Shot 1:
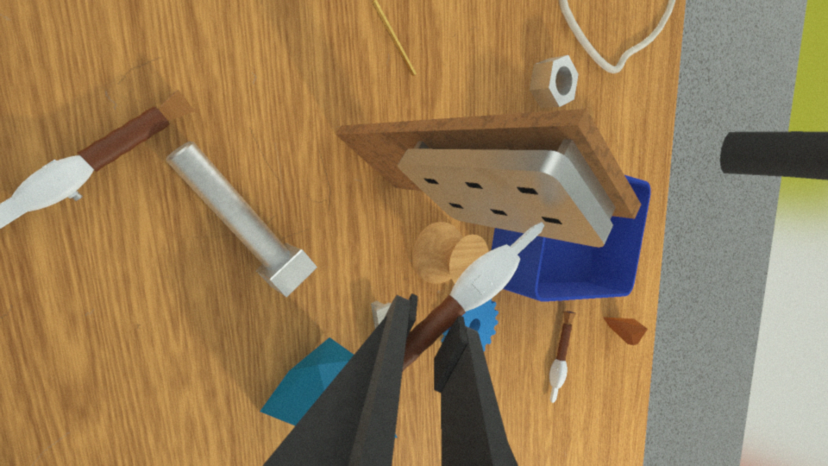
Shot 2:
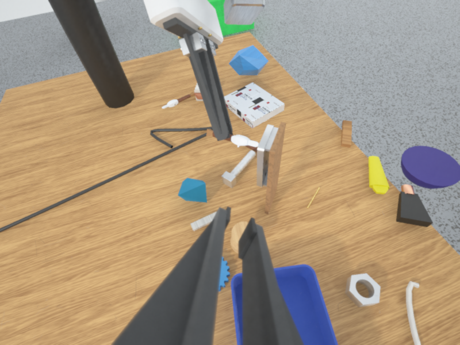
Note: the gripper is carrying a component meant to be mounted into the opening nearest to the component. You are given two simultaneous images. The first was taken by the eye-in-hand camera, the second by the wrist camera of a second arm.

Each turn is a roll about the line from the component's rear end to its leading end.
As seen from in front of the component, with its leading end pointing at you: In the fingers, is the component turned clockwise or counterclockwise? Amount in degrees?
2 degrees clockwise

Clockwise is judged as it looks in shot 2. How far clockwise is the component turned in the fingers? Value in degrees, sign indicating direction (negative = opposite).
2
